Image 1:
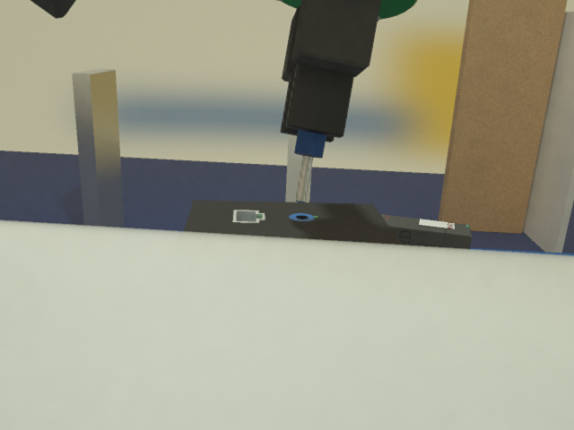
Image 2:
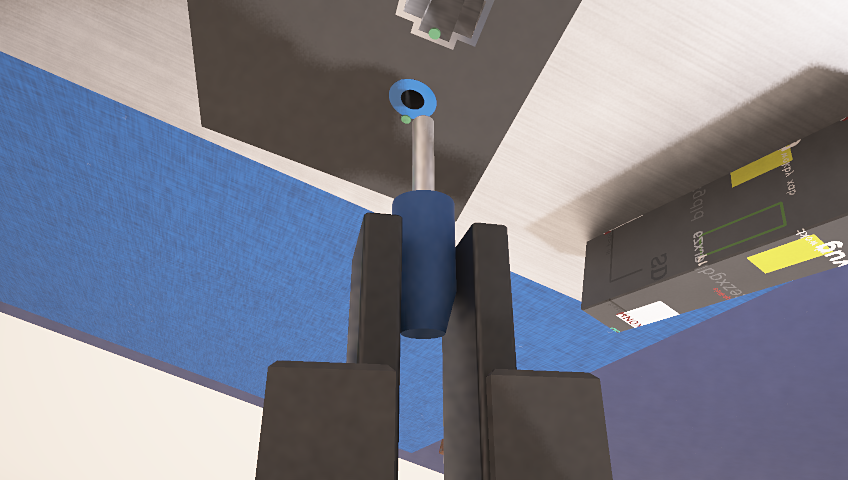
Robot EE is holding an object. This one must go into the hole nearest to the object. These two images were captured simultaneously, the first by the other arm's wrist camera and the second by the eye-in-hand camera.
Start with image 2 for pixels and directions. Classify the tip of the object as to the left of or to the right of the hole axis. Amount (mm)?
right, 3.3 mm
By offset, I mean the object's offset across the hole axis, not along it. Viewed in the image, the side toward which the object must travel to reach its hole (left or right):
Left
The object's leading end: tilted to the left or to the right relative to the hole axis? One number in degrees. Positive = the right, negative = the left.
-17
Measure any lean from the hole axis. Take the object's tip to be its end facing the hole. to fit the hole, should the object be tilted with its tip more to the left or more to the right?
right
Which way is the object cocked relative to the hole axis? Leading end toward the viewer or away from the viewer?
toward
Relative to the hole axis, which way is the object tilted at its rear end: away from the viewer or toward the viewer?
away
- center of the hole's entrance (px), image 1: (301, 217)
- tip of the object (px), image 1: (300, 202)
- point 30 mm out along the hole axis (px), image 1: (306, 137)
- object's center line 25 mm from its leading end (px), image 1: (311, 136)
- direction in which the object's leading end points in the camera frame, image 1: [-0.17, 0.98, 0.03]
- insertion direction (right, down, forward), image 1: [-0.04, 0.94, 0.33]
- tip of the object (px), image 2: (423, 119)
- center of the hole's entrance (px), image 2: (412, 99)
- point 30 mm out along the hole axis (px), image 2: (365, 217)
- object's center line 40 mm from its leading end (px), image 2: (423, 328)
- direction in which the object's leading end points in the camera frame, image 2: [0.00, -0.92, 0.40]
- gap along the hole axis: 4.8 mm
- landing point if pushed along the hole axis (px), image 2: (429, 103)
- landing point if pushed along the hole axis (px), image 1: (299, 214)
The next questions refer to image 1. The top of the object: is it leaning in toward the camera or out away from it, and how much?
Out away from the camera, 18 degrees
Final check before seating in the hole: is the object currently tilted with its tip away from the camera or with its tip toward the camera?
It is tilted with its tip 18° toward the camera.
